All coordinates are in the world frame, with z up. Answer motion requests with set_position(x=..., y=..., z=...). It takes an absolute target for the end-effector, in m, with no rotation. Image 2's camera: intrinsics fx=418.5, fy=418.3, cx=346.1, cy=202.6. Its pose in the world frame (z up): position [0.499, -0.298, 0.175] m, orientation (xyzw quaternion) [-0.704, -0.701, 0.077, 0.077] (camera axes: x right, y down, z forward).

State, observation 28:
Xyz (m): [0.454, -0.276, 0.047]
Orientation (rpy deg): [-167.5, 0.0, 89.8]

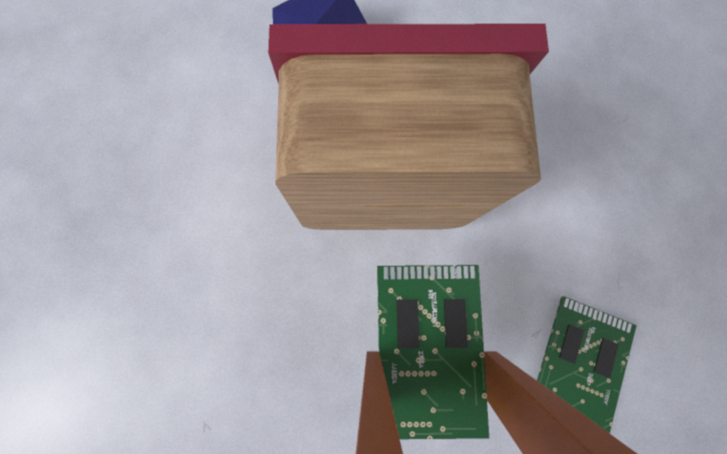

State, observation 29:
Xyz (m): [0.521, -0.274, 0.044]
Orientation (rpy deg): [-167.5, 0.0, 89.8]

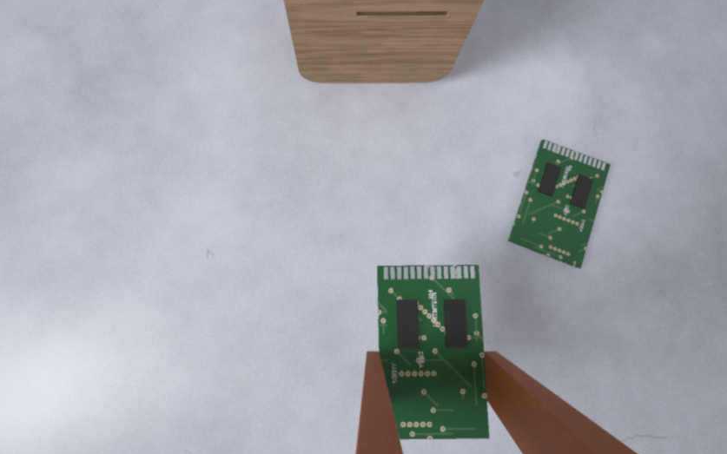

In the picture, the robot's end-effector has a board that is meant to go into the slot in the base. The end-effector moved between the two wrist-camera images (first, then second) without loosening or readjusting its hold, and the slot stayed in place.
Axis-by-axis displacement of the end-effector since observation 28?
[0.067, 0.002, -0.003]
